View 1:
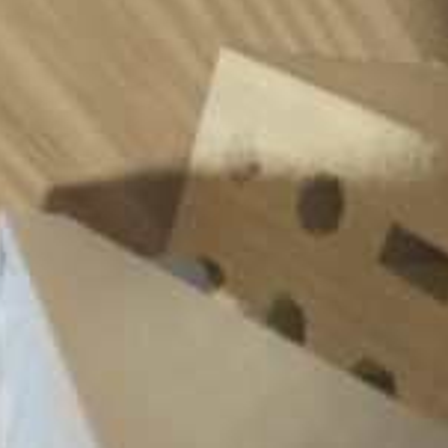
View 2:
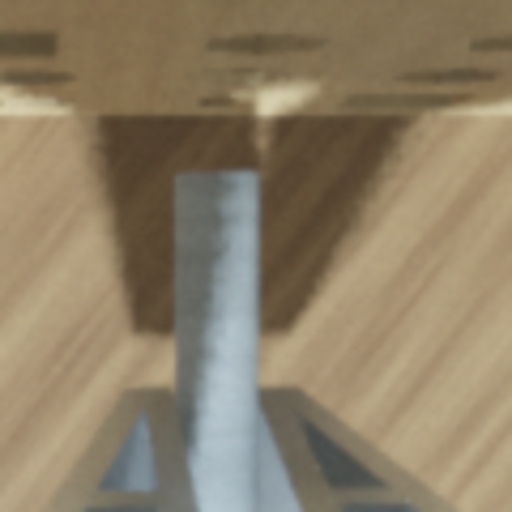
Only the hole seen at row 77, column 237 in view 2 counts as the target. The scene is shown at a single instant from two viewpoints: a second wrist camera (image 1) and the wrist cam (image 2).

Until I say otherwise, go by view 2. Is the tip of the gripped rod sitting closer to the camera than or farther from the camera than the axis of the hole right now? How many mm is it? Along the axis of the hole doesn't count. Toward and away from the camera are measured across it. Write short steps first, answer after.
View 2: leading end at [216, 175], hole at [237, 77]
View 1: leading end at [192, 285], hole at [280, 326]
Let g be the gap along the axis, d the offset away from view 2's camera, and s the offset to the right in view 2
s ≈ -1.8 mm
In view 2 it looks 8.8 mm out along the axis: 0.99 g + 0.13 d = 8.8
In view 1 it looks 11.9 mm out along the axis: 0.78 g + 0.58 d + 0.24 s = 11.9
Solving: g = 7.4 mm, d = 11.3 mm
Answer: farther, 11.3 mm
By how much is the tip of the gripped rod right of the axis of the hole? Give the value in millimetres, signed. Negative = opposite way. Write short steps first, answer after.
Leading end at [216, 175], hole at [237, 77]
Gap along the axis ≈ 7.4 mm
Pushed straight in, it lands at [216, 93]
Its miss has a component of 20.8 px left
Scale that way ≈ 11.37 px/mm
Offset = 20.8 / 11.37 = 1.8 mm
Answer: -1.8
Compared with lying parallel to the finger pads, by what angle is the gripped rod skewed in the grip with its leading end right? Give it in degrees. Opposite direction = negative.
0
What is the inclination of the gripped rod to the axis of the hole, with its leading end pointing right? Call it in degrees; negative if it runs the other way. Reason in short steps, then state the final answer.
Leading end at [216, 175]
30 mm back along its center line: [216, 496]
If it were straight, that would be at [214, 496]
The difference has a component of 2.2 px right
At about 10.66 px/mm, that's 2.2 / 10.66 = 0.2 mm
Its tail end leans asin(0.2 / 30) = 0° that way
Answer: 0
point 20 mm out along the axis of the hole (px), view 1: [154, 327]
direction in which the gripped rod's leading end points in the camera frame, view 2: [-0.01, -1.00, -0.08]
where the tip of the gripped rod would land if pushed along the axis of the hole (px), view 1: [235, 286]
